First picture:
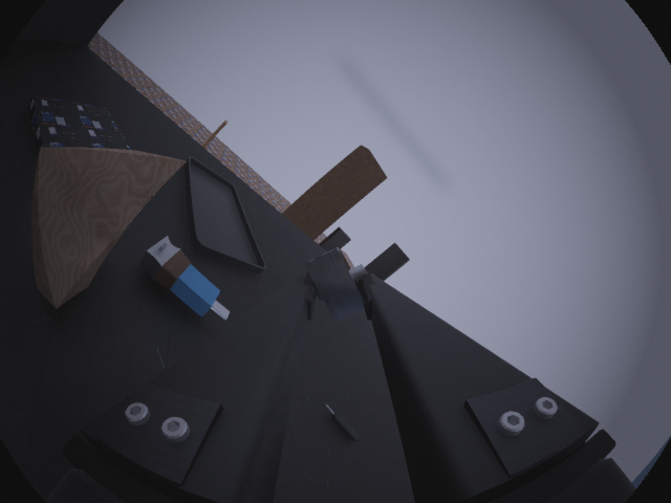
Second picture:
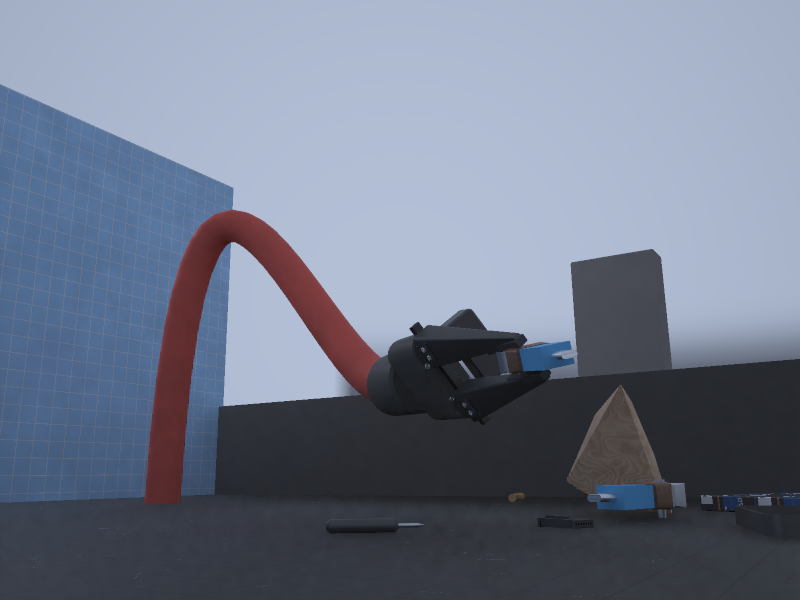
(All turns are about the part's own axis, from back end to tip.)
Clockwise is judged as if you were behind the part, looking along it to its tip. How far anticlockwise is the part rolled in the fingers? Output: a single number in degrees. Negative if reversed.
27.2
